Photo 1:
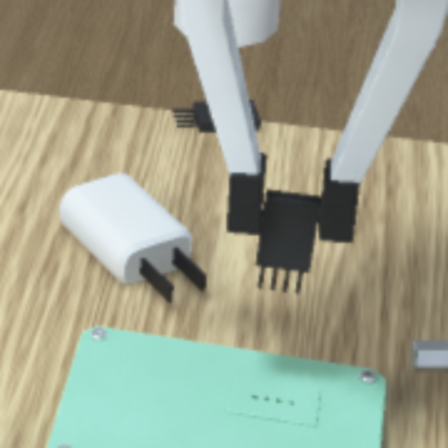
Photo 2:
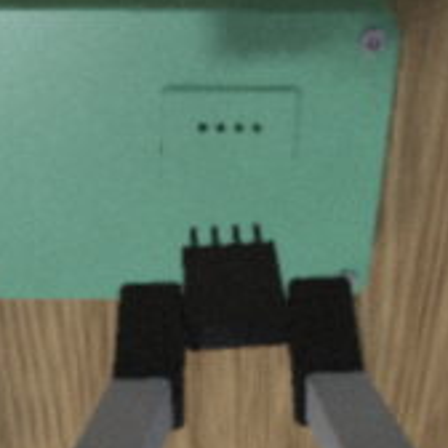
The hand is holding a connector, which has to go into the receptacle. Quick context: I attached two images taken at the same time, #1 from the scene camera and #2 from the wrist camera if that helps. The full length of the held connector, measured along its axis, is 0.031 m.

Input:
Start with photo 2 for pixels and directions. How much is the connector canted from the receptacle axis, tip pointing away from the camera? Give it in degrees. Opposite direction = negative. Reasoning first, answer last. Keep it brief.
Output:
If it were straight, the connector would be seen about 33° from end-on
It's seen about 30° from end-on
Its back end leans 33 - 30 = 3° closer to the camera, so its tip points farther from the camera
So: +3
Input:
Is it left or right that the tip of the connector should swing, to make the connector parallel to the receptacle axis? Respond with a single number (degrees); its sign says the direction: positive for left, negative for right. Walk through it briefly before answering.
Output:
Tip at (224, 228)
30 mm back along its center line: (238, 332)
If it were straight, that would be at (232, 341)
The difference has a component of 6.5 px right
At about 6.88 px/mm, that's 6.5 / 6.88 = 0.9 mm
Its back end leans asin(0.9 / 30) = 2° that way, so its tip points left
So: -2
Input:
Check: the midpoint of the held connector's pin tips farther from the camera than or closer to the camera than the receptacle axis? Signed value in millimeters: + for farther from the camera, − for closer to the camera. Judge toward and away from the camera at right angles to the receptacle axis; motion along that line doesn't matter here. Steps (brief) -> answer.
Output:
Photo 2: tip at (224, 228), receptacle at (229, 127)
Photo 1: tip at (278, 290), receptacle at (273, 399)
Let g be the gap along the axis, d the offset away from photo 2's camera, and s the offset to the right in photo 2
s ≈ -2.3 mm
In photo 2 it looks 16.2 mm out along the axis: 0.47 g + 0.88 d + 0.01 s = 16.2
In photo 1 it looks 30.6 mm out along the axis: 0.77 g - 0.64 d + 0.05 s = 30.6
Solving: g = 38.2 mm, d = -2.0 mm
So: -2.0
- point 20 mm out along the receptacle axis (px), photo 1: (280, 346)
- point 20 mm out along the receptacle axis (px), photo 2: (234, 180)
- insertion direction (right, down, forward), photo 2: [-0.04, -0.65, 0.76]
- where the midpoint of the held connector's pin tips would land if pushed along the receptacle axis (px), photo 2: (217, 119)
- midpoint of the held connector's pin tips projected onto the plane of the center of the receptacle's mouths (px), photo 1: (265, 394)
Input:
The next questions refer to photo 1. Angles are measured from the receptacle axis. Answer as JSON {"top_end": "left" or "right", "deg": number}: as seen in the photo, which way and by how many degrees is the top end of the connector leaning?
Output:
{"top_end": "right", "deg": 2}
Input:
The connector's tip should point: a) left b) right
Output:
b
